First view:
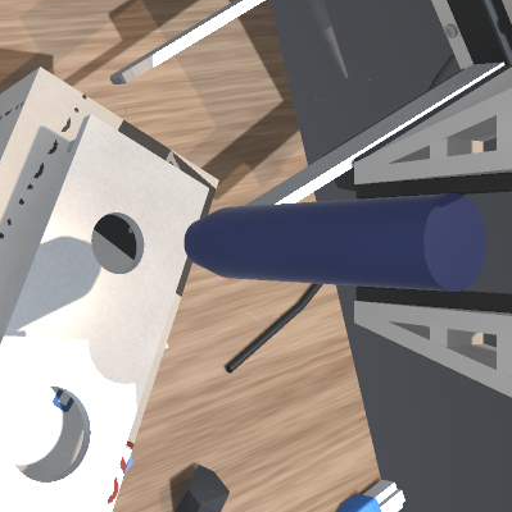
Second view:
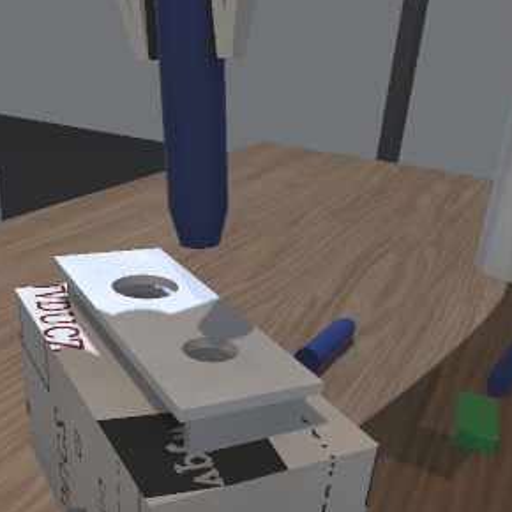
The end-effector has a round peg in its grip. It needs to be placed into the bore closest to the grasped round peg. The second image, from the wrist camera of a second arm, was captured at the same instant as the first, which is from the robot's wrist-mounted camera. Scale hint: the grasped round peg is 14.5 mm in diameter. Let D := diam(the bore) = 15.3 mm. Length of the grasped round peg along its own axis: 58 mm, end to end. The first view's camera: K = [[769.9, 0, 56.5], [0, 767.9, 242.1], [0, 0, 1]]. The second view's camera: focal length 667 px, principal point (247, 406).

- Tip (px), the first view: (202, 242)
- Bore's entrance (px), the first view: (118, 243)
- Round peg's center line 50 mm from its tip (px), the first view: (408, 242)
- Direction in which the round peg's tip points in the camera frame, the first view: [-0.48, 0.00, 0.88]
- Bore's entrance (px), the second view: (210, 349)
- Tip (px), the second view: (200, 243)
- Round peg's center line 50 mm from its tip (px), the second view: (189, 7)
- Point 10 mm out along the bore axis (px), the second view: (212, 314)
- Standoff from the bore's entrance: 28.8 mm
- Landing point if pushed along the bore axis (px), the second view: (195, 348)
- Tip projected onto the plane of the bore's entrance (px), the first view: (128, 255)
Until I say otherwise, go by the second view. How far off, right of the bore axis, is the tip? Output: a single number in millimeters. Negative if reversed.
-4.0
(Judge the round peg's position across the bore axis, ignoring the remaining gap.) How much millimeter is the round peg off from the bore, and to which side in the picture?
4.0 mm to the left
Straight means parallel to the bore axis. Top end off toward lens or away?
away
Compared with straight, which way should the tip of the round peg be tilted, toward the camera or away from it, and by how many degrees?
Away from the camera, 4°
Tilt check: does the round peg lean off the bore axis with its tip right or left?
Right
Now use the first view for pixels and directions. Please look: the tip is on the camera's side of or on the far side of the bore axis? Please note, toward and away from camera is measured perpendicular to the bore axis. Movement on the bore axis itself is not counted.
Far side
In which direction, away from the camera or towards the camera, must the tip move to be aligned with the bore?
Towards
